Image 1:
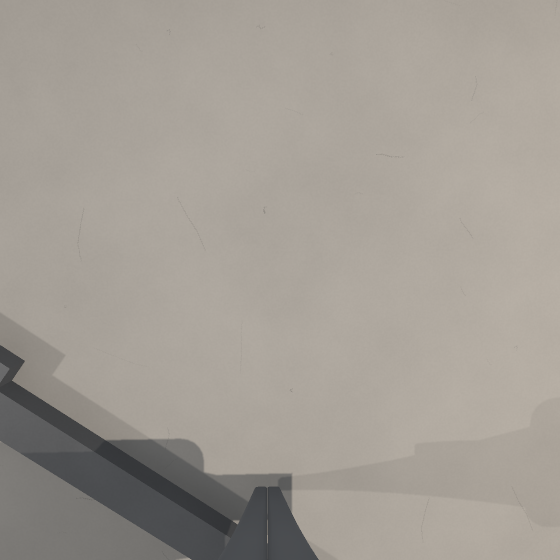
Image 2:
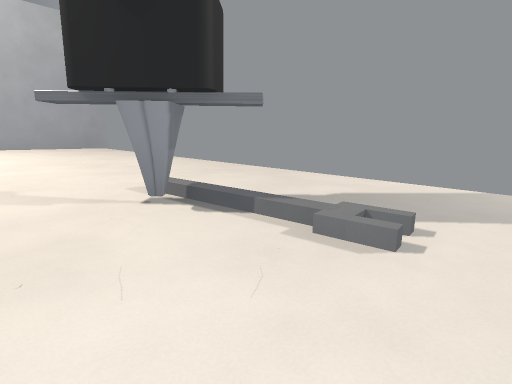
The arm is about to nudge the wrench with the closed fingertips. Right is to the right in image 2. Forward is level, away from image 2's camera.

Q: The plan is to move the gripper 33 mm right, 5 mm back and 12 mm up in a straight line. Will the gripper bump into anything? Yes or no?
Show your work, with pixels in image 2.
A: Path of the gripper's tip: [157, 195] to [208, 179]
Height above the table: 4 mm to 16 mm
Nothing is in the way.
Answer: No
